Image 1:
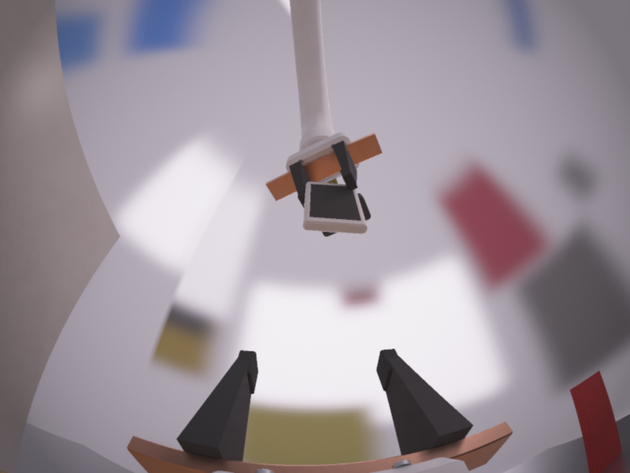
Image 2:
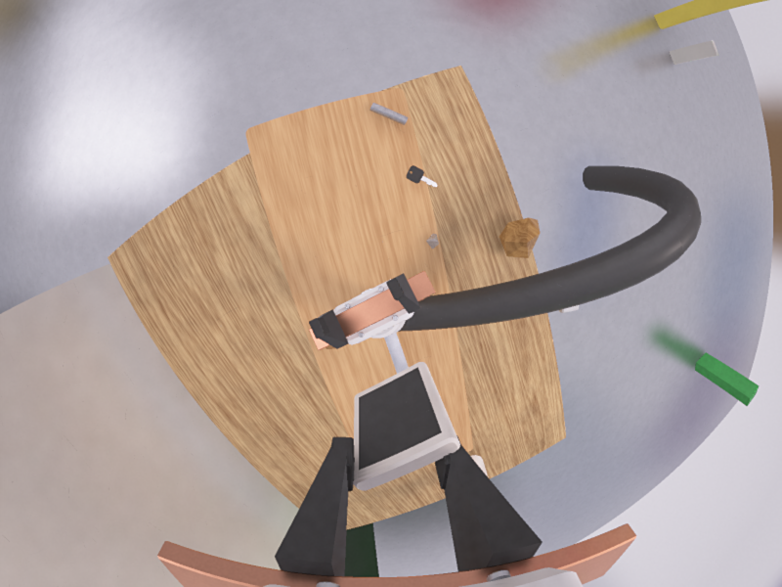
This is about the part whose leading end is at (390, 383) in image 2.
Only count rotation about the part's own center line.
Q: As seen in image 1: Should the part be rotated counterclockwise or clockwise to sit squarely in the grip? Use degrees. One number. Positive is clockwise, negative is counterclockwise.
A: -31

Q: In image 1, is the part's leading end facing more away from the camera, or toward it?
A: Toward

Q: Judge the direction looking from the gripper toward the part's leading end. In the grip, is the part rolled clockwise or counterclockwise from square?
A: Counterclockwise

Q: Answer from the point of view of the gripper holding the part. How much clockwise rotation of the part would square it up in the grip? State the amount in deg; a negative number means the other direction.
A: 31

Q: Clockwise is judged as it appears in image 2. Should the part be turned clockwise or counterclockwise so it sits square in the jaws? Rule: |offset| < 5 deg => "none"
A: Clockwise
